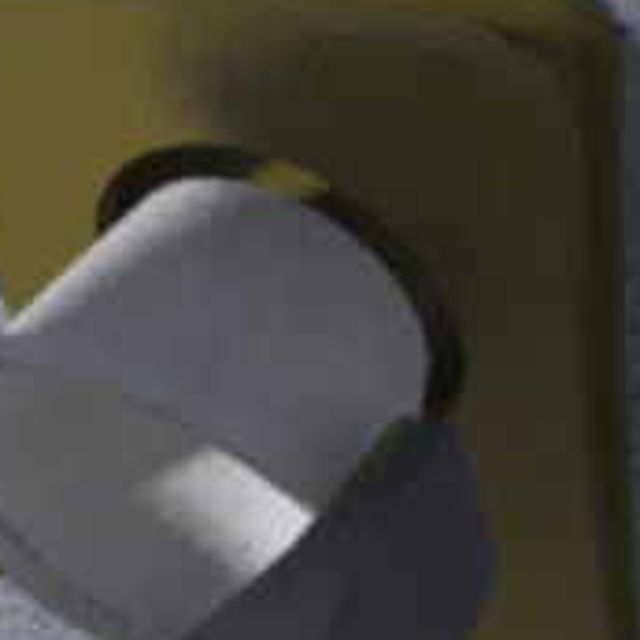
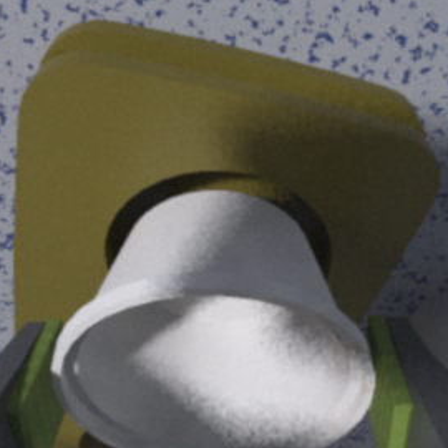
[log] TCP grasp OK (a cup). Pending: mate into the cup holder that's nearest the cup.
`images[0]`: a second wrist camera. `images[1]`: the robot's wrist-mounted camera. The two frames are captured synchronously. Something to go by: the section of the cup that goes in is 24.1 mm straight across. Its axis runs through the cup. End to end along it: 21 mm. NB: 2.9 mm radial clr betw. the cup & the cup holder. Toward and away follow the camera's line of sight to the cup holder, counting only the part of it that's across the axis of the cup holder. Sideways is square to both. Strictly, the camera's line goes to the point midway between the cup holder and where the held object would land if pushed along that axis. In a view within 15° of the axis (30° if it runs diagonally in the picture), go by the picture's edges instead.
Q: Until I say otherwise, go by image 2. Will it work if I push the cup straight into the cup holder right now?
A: Yes. It's lined up and straight, so push it straight in.
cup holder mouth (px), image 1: (272,310)
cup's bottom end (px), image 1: (271,312)
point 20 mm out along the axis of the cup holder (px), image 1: (154,547)
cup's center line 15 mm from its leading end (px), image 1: (184,484)
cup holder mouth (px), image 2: (217,261)
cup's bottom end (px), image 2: (217,262)
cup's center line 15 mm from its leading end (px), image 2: (214,355)
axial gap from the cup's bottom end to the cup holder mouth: 0.1 mm
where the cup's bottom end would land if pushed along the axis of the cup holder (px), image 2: (217,261)
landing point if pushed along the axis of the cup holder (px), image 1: (272,310)
